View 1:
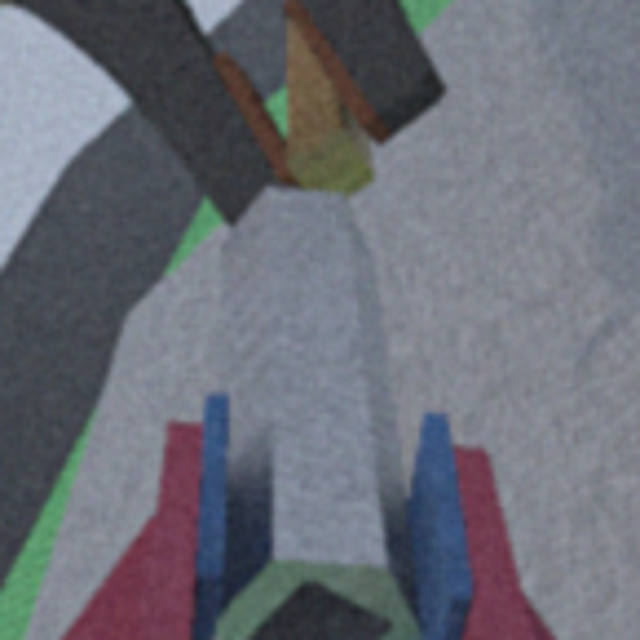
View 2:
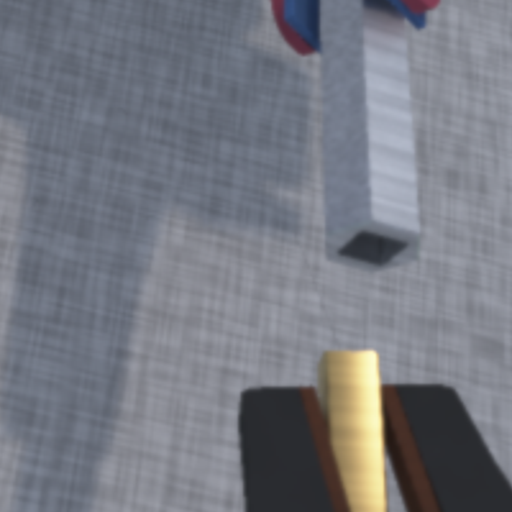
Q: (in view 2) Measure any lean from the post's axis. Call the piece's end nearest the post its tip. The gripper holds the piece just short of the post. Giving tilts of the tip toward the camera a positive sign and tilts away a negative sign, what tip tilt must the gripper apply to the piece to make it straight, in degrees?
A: -6°
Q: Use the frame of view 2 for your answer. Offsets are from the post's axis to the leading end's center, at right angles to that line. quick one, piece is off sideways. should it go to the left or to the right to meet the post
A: to the left
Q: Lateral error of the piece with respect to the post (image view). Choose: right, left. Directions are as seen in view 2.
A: Right
